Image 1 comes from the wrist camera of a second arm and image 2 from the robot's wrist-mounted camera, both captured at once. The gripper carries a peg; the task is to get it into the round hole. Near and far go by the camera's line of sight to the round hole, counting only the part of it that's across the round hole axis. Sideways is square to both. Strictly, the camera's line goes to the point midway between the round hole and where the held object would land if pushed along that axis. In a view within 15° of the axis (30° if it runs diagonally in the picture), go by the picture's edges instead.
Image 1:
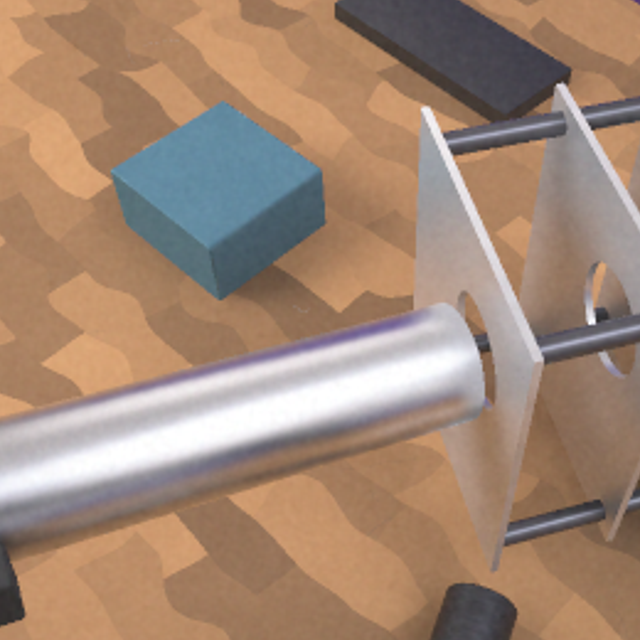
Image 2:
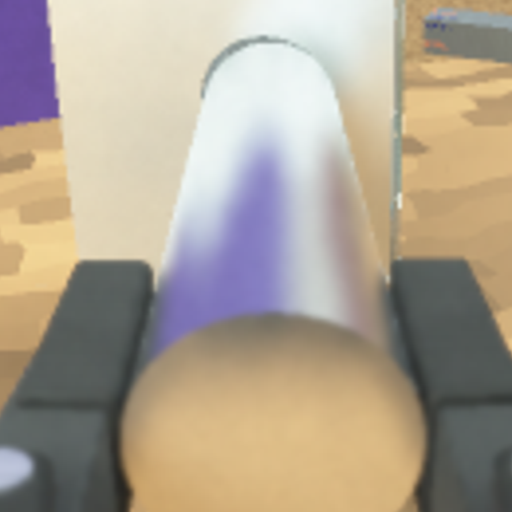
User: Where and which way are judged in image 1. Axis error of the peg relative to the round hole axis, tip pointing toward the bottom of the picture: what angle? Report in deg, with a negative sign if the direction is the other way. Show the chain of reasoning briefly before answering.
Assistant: Tip at [455, 362]
50 mm back along its center line: [201, 433]
If it were straight, that would be at [195, 421]
The difference has a component of 13.3 px toward the bottom of the picture
At about 5.59 px/mm, that's 13.3 / 5.59 = 2.4 mm
Its tail end leans asin(2.4 / 50) = 3° that way, so its tip points toward the top of the picture
Answer: -3
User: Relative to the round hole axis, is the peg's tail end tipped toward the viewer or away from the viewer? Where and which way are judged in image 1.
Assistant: toward
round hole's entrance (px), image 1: [475, 350]
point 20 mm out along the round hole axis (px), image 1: [376, 373]
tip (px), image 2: [269, 107]
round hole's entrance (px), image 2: [265, 98]
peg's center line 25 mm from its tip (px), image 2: [270, 145]
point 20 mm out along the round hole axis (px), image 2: [248, 139]
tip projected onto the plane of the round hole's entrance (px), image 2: [273, 98]
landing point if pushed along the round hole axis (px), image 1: [477, 356]
